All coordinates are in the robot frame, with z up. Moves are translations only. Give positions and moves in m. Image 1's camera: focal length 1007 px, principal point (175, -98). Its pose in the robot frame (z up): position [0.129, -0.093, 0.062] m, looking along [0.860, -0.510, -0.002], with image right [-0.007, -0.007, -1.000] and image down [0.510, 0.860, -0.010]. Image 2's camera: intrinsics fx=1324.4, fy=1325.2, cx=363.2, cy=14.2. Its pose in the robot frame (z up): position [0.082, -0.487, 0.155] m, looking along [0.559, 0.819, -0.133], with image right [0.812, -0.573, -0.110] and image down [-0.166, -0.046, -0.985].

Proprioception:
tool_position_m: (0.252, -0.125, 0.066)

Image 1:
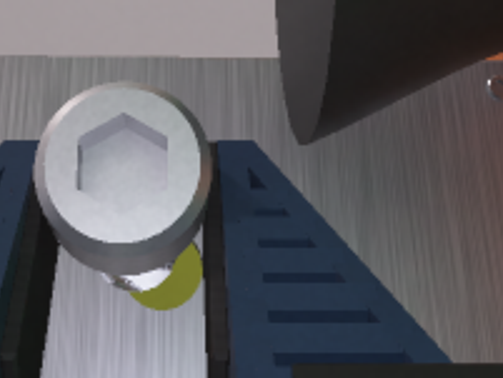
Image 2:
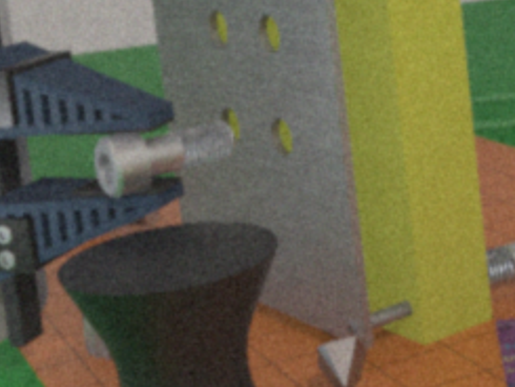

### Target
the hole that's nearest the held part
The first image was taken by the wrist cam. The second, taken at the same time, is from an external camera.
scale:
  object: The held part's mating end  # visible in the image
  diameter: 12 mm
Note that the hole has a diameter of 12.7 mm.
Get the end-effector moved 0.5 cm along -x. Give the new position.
(0.247, -0.125, 0.066)
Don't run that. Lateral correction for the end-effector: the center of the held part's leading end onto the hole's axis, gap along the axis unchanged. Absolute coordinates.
(0.252, -0.126, 0.062)
